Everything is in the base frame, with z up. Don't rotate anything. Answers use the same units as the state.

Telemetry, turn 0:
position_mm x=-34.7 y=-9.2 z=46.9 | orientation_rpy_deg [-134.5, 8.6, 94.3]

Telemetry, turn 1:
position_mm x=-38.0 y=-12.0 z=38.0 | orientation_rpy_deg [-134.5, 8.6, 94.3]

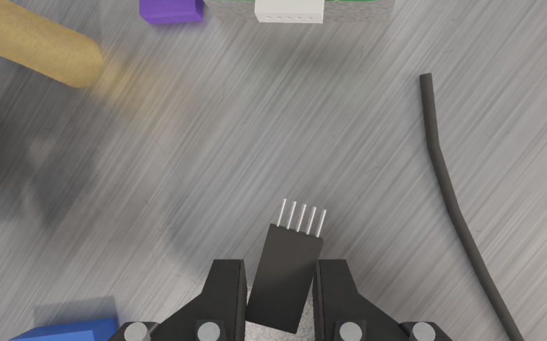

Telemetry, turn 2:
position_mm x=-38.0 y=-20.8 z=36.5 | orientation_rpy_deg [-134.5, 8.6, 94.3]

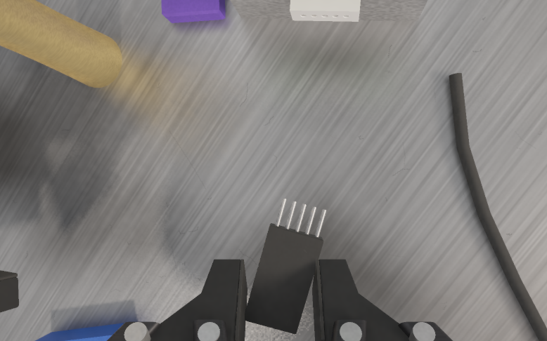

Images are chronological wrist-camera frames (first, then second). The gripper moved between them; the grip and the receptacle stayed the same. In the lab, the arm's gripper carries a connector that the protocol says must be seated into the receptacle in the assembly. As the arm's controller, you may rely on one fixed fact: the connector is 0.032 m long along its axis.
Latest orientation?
[-134.5, 8.6, 94.3]
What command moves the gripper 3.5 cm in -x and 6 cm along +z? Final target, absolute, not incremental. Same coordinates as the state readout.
x=-73.0 y=-20.8 z=96.5
